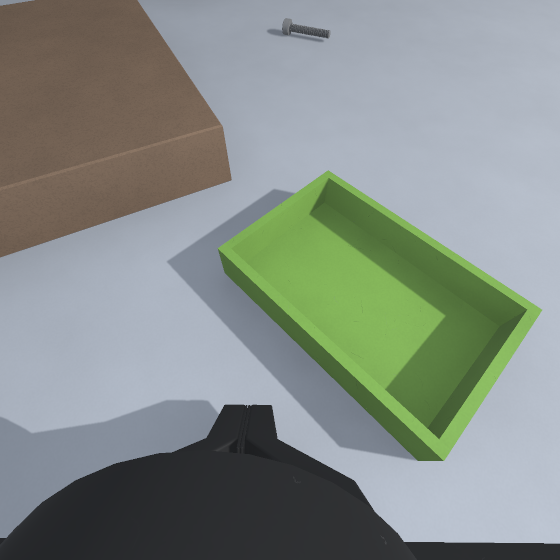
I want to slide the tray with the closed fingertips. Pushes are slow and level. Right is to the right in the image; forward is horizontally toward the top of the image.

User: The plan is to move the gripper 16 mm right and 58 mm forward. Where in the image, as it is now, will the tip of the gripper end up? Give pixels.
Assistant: (293, 279)

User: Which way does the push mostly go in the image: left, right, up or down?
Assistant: up

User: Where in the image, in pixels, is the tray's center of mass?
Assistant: (362, 293)

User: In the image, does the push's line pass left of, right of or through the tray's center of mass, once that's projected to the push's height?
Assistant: Left of it

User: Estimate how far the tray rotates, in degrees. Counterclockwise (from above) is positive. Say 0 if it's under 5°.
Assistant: -22

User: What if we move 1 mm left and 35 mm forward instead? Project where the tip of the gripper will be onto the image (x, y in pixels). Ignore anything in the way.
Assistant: (251, 329)

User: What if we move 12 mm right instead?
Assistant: (285, 430)

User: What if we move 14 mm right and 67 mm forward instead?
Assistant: (287, 259)

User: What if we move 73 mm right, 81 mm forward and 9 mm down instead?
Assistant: (406, 248)

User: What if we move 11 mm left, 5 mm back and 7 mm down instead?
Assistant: (215, 447)

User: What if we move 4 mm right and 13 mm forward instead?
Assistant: (261, 389)
